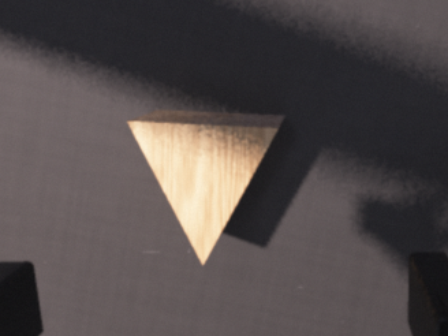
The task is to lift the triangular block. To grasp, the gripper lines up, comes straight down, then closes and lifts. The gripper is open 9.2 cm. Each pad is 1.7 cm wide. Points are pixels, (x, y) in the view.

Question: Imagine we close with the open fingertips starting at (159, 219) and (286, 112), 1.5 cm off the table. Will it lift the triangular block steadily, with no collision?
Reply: Yes.
